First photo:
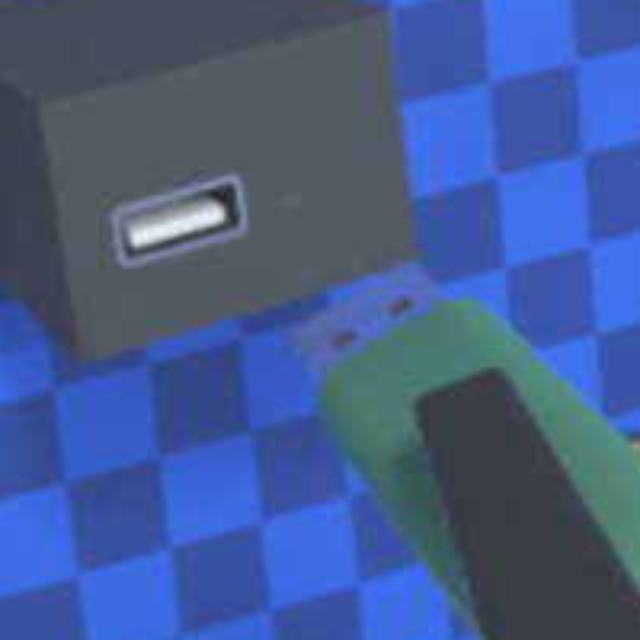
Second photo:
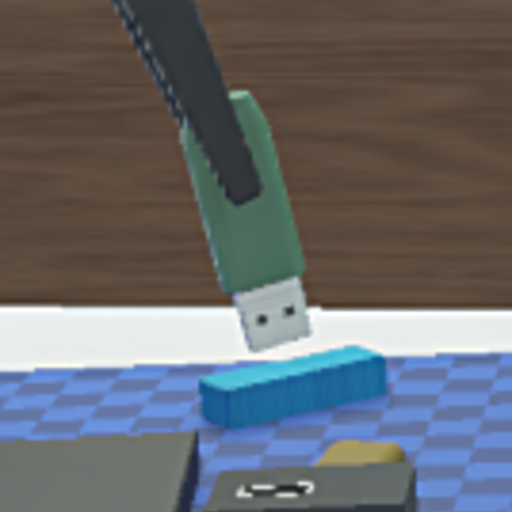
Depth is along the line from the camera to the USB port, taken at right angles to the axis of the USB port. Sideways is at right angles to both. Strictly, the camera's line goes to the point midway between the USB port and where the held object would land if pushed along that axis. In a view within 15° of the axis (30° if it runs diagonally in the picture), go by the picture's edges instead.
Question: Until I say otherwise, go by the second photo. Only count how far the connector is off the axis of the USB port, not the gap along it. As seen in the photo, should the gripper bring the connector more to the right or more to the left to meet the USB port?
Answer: It should bring it more to the left.
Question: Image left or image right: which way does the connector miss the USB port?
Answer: Image right
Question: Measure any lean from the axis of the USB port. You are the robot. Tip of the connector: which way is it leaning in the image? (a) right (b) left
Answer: a
